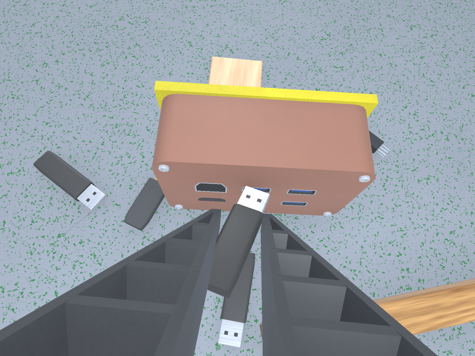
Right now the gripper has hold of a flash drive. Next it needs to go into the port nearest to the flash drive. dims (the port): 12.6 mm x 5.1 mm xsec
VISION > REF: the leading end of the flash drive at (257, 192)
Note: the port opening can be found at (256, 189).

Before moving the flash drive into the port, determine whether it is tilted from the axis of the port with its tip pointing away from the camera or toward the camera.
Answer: away

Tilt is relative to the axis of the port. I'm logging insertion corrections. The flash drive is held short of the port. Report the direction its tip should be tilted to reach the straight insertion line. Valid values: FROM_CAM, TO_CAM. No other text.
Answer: TO_CAM

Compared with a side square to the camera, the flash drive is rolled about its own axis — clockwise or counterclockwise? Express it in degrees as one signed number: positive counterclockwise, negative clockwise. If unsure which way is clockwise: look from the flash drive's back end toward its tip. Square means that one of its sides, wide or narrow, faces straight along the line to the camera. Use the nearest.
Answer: 9

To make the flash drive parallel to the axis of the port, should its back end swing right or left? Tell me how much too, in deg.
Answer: 19 degrees right

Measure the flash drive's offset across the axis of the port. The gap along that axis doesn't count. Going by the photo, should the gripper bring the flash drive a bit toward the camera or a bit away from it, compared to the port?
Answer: A bit away from the camera, 3.7 mm.

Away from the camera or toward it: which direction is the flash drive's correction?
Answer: Away from the camera.

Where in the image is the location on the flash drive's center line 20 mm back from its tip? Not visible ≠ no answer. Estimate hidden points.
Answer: (241, 226)

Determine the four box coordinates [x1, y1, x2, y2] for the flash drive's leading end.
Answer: [245, 185, 270, 199]

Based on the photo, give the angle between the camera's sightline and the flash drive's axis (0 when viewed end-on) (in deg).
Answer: 53

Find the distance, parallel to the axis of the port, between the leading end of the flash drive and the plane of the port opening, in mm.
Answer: 2.6 mm

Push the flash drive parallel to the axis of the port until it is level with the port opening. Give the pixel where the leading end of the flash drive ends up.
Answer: (257, 187)
